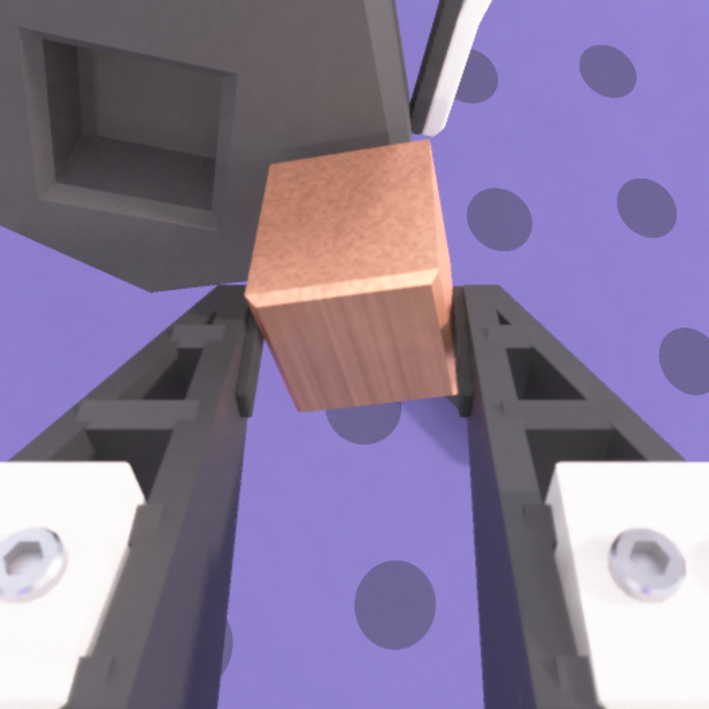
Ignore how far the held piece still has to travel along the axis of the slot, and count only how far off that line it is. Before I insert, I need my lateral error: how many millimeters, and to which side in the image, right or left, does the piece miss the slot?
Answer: 32 mm, right
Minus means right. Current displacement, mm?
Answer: -32 mm
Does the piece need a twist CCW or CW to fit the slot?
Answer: It needs a 24.0° twist CW.
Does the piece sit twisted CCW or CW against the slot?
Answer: It sits twisted 24.0° CCW.
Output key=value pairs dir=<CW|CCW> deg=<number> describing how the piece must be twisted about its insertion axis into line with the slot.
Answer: dir=CW deg=24.0
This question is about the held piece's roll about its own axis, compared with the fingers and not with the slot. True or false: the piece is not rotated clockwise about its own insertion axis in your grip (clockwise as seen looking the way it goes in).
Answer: True
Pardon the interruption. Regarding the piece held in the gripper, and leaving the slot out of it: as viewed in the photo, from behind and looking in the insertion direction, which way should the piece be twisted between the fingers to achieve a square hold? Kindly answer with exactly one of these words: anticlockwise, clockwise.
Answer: clockwise
